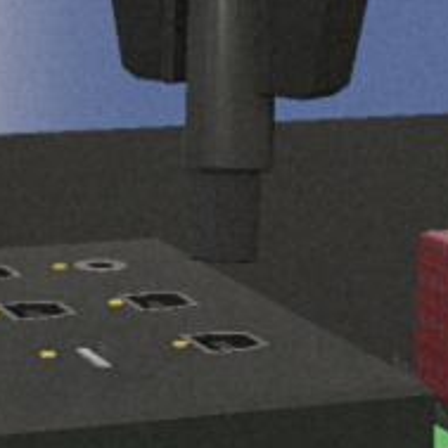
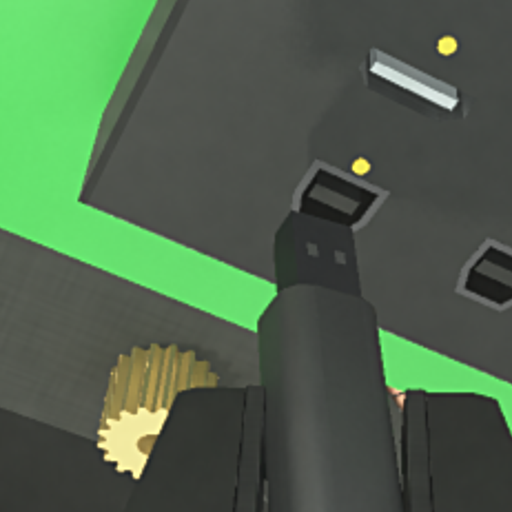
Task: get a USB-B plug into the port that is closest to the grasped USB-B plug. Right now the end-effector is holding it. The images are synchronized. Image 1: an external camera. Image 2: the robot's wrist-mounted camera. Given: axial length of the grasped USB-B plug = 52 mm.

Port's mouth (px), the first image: (226, 341)
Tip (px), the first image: (225, 261)
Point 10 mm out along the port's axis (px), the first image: (228, 270)
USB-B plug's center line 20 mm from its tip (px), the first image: (229, 113)
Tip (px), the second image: (307, 237)
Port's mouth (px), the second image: (333, 203)
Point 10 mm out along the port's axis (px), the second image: (332, 253)
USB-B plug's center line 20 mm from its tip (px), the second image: (321, 373)
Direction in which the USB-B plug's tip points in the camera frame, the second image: [-0.03, -0.80, 0.61]
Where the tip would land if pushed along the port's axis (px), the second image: (310, 175)
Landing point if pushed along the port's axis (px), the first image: (223, 351)
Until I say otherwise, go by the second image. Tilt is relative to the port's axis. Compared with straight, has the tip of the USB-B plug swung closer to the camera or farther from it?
closer
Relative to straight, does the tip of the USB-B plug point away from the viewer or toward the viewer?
toward
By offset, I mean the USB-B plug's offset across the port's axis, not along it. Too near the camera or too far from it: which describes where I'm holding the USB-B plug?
Too near the camera.
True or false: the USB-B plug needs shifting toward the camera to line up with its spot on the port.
False
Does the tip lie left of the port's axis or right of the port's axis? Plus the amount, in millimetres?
3.1 mm left
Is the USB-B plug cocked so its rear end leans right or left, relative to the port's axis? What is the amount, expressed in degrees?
6.1° right
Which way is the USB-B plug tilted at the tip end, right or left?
Left
